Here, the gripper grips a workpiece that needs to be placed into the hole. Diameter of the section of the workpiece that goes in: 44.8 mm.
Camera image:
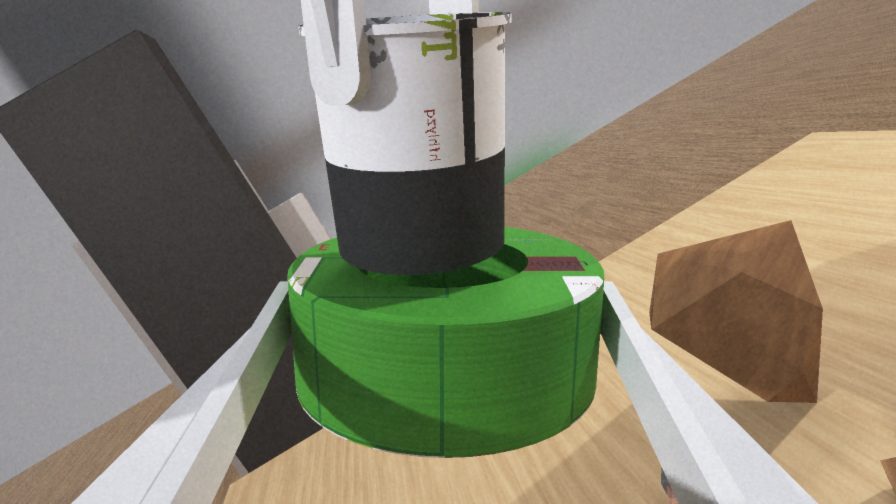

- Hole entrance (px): (441, 258)
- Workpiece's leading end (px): (422, 241)
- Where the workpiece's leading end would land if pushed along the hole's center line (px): (422, 267)
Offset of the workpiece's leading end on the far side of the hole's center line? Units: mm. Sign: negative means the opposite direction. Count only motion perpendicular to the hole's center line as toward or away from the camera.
-8
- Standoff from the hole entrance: 8 mm
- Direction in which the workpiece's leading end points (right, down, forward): [0.05, 0.93, 0.37]
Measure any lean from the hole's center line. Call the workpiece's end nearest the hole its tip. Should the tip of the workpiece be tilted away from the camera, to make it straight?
No
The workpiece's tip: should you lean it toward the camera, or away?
toward
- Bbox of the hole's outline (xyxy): [355, 236, 528, 287]
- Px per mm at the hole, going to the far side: 1.0
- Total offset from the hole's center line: 10 mm
